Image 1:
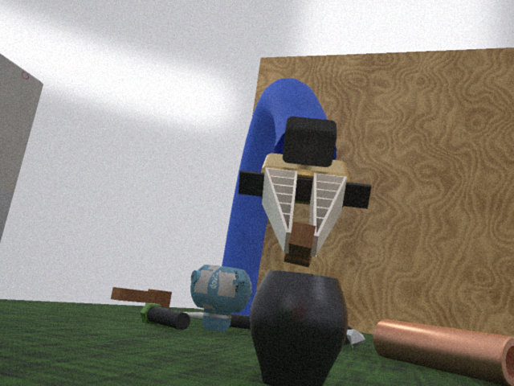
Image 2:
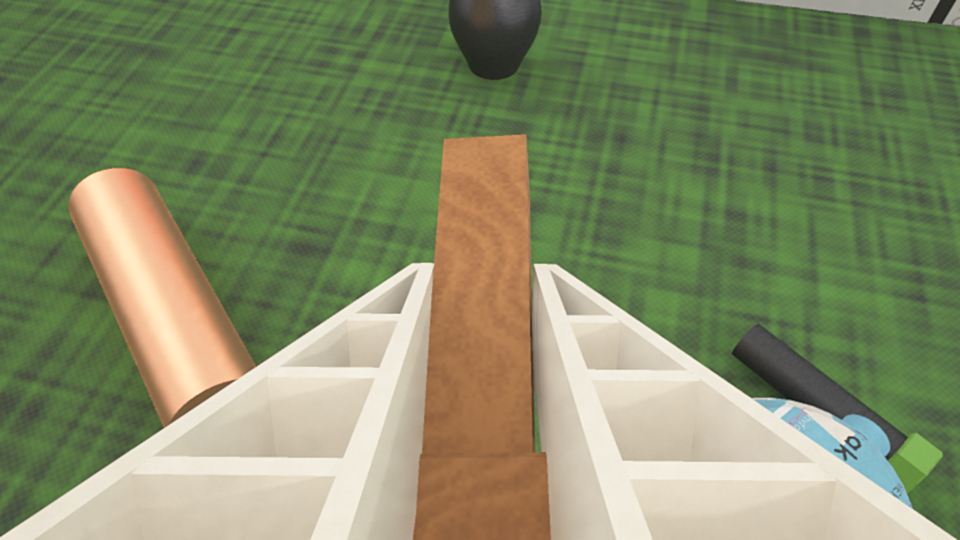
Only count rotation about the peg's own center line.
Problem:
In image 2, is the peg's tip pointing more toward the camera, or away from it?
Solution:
Away
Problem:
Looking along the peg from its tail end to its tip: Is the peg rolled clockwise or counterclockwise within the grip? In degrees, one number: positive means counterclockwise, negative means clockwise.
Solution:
5.6
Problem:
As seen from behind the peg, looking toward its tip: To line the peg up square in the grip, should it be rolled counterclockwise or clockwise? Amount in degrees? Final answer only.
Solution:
Clockwise, 5.6°
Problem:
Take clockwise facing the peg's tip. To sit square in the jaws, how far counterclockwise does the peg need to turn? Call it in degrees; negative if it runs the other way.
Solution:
5.6
